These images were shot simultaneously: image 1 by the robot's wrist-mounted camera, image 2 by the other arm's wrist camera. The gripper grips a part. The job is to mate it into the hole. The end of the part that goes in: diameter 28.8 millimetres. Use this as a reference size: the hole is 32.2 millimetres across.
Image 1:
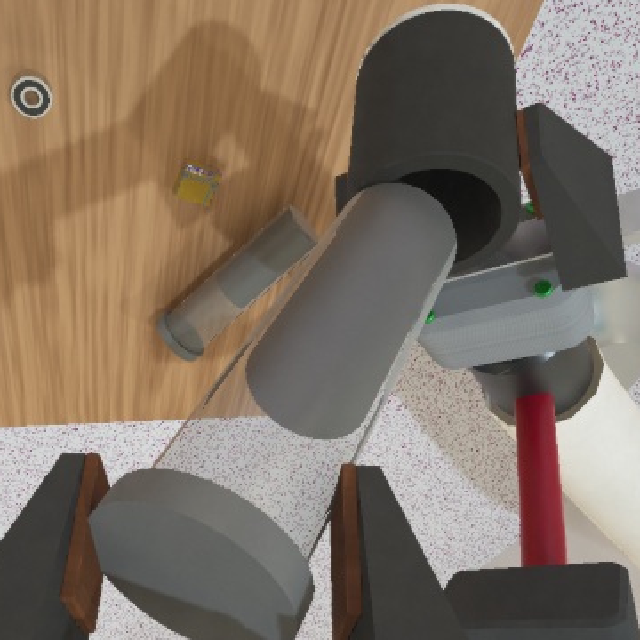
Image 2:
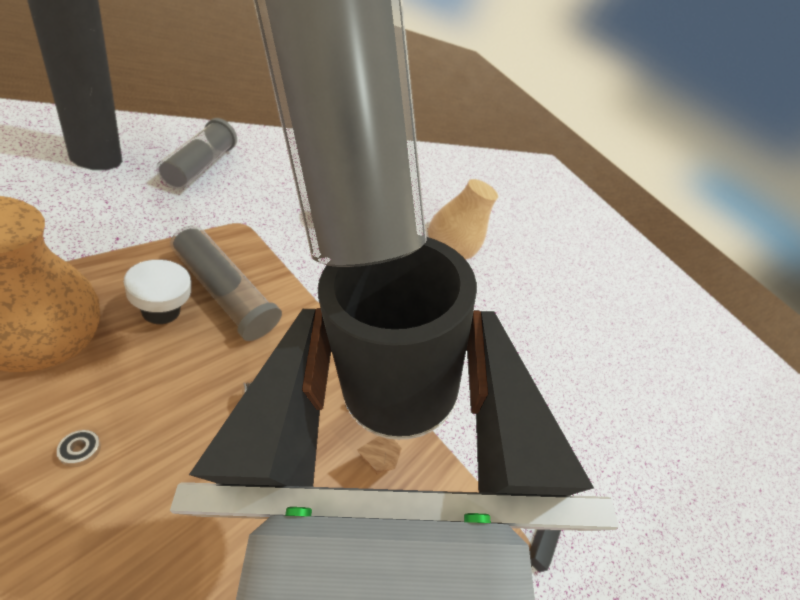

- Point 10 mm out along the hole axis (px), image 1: (429, 255)
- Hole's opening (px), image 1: (429, 223)
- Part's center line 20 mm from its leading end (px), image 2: (356, 166)
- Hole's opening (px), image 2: (397, 280)
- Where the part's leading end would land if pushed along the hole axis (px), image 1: (396, 220)
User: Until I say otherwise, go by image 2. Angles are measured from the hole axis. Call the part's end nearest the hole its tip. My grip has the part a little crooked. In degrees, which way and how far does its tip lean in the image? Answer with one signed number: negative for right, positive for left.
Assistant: -4°
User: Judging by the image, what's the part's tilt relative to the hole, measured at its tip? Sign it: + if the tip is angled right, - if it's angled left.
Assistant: 4°
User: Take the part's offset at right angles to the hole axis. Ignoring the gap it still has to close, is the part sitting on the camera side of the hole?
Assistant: No
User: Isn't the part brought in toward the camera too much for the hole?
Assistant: No
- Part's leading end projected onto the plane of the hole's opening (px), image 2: (371, 269)
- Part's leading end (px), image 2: (369, 250)
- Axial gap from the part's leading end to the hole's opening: 6.5 mm
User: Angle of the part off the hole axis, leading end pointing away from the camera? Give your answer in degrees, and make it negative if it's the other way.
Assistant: -24
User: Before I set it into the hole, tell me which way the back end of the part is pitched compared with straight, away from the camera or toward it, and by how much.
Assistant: Away from the camera by 24°
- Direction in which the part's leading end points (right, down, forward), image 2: [0.13, 0.91, 0.39]
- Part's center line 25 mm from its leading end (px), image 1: (361, 297)
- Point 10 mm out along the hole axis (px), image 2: (395, 249)
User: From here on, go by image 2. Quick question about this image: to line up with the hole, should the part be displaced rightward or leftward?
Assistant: It should be displaced rightward.
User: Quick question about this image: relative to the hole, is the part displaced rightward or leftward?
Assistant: It's displaced leftward.
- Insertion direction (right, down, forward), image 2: [0.02, 0.68, 0.73]
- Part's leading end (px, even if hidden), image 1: (395, 241)
